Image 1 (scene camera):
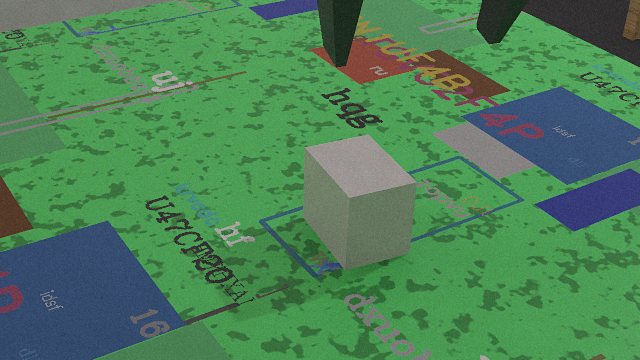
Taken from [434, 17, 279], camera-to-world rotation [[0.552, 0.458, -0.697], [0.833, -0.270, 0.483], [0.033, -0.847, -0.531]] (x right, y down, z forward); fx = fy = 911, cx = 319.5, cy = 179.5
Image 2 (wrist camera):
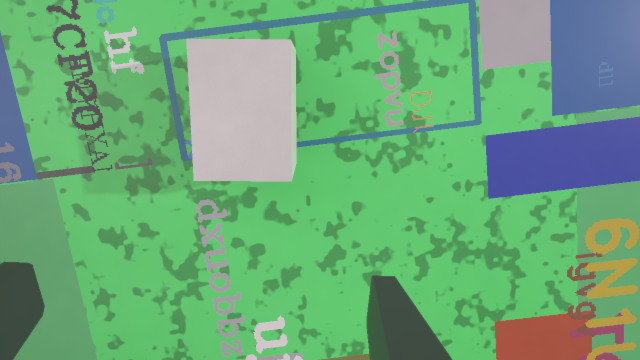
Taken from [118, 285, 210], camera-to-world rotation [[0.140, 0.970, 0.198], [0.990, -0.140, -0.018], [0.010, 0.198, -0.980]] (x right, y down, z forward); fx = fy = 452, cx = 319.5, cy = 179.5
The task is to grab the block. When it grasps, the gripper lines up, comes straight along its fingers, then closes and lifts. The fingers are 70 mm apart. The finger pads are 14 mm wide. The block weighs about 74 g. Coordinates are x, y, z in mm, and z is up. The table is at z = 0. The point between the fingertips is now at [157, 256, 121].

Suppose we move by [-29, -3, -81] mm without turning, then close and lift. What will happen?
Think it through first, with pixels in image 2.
Open fingertips: [139, 123] and [326, 131]
Their height above the table: 40 mm
Way in: clear.
The fingers overlap it by 5 mm from their tips.
Width at the pads: 36 mm
Once gripped, the pads press on it head-on.
Weight: about 74 g
Center of mass: [249, 109]
The pads can hold that.
Answer: It's held firmly, and lifts cleanly.

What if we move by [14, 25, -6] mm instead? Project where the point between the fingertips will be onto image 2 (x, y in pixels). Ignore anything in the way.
[331, 324]

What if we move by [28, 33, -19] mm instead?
[364, 341]

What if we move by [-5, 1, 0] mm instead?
[205, 269]
